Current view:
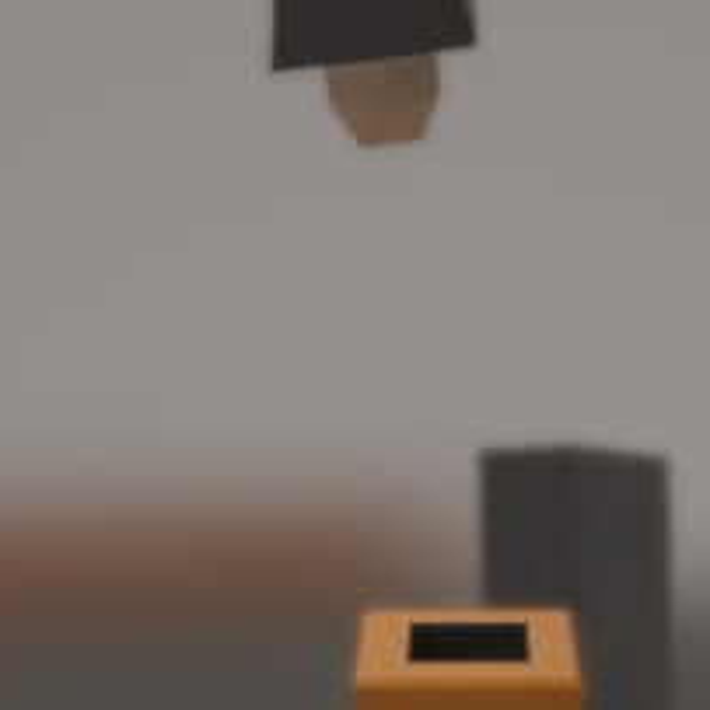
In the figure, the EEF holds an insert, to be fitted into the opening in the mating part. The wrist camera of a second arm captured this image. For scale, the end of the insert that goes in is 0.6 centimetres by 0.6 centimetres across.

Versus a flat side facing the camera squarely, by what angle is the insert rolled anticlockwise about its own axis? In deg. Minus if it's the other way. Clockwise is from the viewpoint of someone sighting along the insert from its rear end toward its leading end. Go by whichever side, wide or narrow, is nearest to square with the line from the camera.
-3
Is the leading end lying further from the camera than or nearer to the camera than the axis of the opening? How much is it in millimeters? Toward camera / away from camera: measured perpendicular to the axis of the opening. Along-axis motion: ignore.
further, 6.0 mm
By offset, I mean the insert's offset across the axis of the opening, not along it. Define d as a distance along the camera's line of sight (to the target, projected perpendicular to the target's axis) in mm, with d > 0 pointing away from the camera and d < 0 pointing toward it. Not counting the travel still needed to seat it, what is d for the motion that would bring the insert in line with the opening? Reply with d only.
-6.0
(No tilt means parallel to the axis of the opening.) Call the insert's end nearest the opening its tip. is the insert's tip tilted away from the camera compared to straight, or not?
yes
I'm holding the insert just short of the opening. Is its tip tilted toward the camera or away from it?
Away from the camera.
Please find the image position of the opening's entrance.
[468, 642]
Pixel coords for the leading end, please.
[393, 139]
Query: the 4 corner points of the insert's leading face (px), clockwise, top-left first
[364, 137], [424, 130], [422, 141], [361, 148]
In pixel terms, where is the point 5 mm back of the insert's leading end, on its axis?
[380, 42]
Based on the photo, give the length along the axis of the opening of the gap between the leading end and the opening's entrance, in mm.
27.4 mm
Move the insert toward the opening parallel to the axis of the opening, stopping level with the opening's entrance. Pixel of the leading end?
[400, 611]
